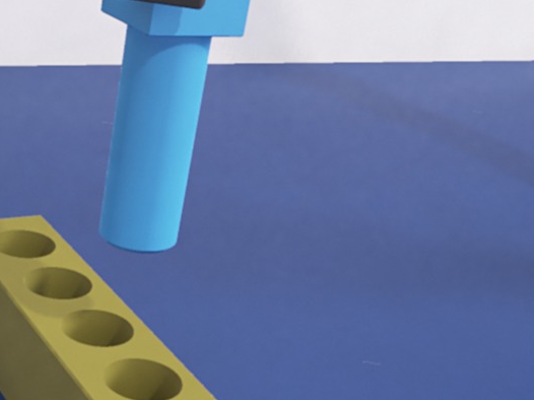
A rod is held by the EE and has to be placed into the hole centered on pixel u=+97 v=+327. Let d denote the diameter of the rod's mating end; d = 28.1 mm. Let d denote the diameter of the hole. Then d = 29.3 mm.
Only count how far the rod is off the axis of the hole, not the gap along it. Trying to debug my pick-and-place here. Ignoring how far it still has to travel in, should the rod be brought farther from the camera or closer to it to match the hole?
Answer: Farther
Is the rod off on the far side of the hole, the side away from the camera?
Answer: No
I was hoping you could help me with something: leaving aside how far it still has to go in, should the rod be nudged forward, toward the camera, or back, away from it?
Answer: back
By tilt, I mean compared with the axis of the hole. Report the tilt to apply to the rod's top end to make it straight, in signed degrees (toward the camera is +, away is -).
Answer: +2°
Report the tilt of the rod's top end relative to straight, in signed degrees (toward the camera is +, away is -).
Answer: -2°
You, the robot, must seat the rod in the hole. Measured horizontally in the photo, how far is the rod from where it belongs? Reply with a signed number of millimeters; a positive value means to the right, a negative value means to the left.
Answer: +10.1 mm
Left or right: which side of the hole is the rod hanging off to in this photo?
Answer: right
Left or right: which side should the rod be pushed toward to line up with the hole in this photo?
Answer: left
